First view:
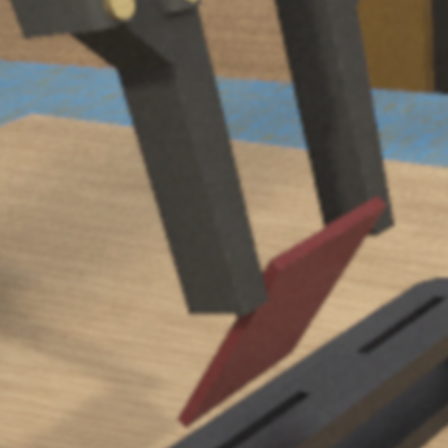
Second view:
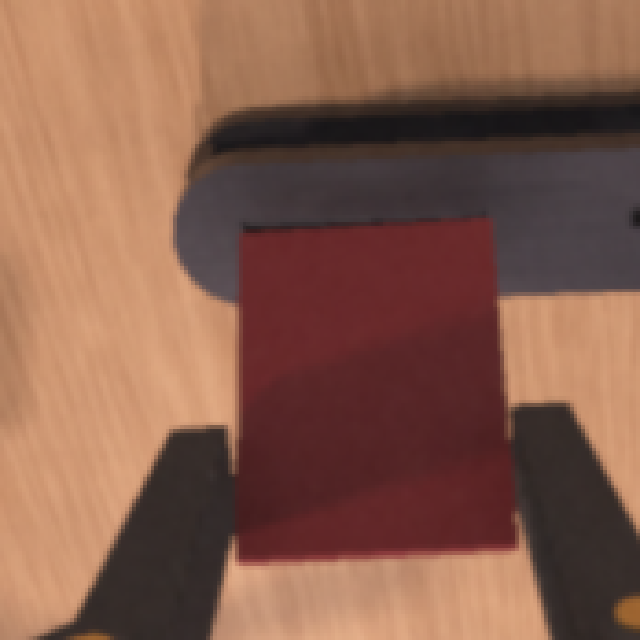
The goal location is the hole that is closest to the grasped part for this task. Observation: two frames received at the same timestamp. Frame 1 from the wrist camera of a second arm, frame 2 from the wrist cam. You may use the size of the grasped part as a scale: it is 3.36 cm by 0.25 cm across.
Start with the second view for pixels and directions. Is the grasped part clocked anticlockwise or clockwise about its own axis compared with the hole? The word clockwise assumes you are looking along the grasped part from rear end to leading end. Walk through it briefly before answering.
Across its leading end, its midline runs from [240, 237] to [491, 222]
Matched to the hole, that would run from [239, 235] to [491, 224]
So it's rolled about 2° anticlockwise
=> Anticlockwise

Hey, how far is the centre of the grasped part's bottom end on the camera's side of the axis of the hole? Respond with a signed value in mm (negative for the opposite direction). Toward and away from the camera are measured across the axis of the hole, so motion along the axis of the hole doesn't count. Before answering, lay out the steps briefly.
The second view: leading end at [365, 230], hole at [363, 227]
The first view: leading end at [237, 385], hole at [253, 428]
Let g be the gap along the axis, d the offset away from the second view's camera, and s the offset to the right in the second view
s ≈ 0.2 mm
In the second view it looks 0.4 mm out along the axis: 0.41 g + 0.91 d = 0.4
In the first view it looks 8.8 mm out along the axis: 0.87 g - 0.34 d + 0.35 s = 8.8
Solving: g = 8.7 mm, d = -3.5 mm
=> 3.5

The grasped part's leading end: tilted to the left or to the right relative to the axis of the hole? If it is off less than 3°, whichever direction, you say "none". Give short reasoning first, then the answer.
Leading end at [365, 230]
30 mm back along its center line: [373, 439]
If it were straight, that would be at [365, 341]
The difference has a component of 9.0 px to the right
At about 8.46 px/mm, that's 9.0 / 8.46 = 1.1 mm
Its rear end leans asin(1.1 / 30) = 2° that way, so its leading end points to the left
=> none

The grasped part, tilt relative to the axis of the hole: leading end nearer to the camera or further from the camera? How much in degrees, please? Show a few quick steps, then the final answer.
Leading end at [365, 230]
30 mm back along its center line: [373, 439]
If it were straight, that would be at [365, 341]
The difference has a component of 120.9 px further from the camera
At about 7.22 px/mm, that's 120.9 / 7.22 = 16.7 mm
Its rear end leans asin(16.7 / 30) = 34° that way, so its leading end points nearer to the camera
=> Nearer, 34°
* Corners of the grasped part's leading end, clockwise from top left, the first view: [176, 420], [282, 346], [291, 354], [185, 429]
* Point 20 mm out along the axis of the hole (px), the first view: [244, 337]
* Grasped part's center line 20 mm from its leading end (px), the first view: [277, 320]
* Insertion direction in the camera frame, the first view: [0.00, 0.92, 0.40]
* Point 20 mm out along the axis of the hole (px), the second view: [363, 292]
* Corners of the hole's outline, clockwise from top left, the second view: [241, 221], [485, 211], [485, 232], [243, 242]
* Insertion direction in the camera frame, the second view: [-0.02, -0.53, 0.85]
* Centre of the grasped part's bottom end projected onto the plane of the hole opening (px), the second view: [365, 204]
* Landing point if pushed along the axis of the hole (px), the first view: [240, 423]
